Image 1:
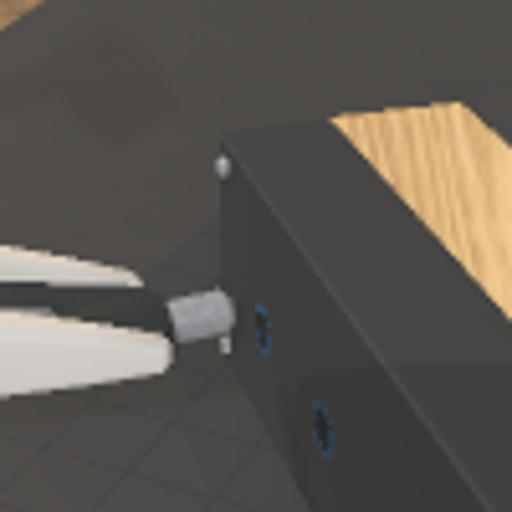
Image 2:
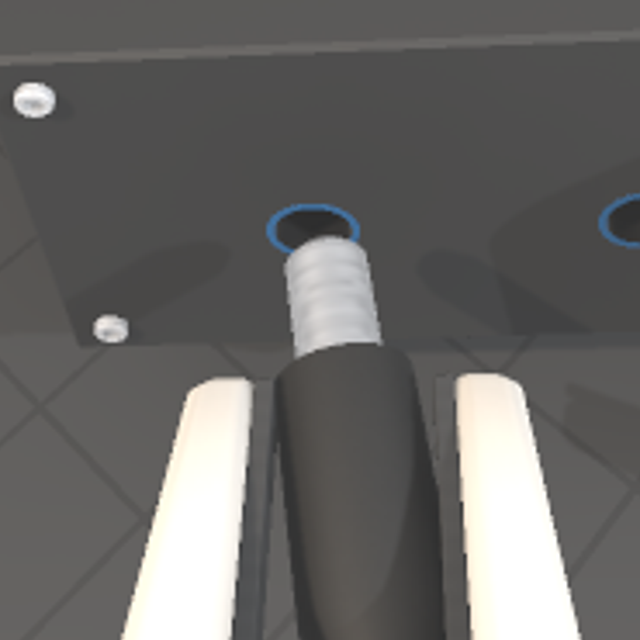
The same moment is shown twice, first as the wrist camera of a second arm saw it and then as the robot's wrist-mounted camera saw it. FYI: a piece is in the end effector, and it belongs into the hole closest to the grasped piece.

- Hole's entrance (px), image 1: [262, 330]
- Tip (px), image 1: [229, 309]
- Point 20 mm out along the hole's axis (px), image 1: [165, 346]
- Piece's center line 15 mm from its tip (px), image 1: [158, 326]
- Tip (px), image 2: [324, 252]
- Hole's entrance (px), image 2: [313, 231]
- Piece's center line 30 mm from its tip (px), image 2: [370, 559]
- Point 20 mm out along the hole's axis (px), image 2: [308, 407]
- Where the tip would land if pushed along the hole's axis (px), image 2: [325, 190]
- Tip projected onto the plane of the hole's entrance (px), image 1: [265, 303]
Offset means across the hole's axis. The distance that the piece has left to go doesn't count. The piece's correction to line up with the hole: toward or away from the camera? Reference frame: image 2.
Away
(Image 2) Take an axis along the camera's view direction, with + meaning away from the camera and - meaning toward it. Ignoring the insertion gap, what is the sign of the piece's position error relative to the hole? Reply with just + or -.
-
